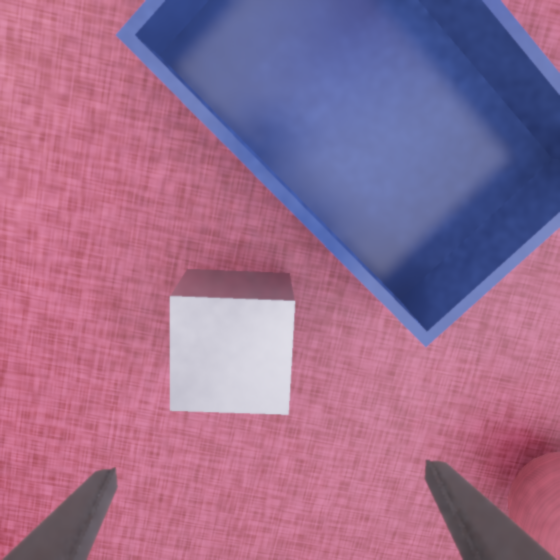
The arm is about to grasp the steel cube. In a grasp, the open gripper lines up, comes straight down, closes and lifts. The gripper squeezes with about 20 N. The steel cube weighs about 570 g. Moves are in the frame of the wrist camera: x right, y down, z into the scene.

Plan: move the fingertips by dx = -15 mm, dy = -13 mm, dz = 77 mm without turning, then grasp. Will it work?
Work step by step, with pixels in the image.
Open fingertips: (139, 358) and (321, 354)
Their height above the table: 44 mm
Way in: clear.
Between the pads: nothing. They close 2 mm short of it.
Answer: No

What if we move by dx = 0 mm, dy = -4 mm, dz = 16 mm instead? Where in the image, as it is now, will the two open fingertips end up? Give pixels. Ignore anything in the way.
(137, 434) and (406, 427)

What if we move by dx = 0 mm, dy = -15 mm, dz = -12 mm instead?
(97, 414) and (442, 406)
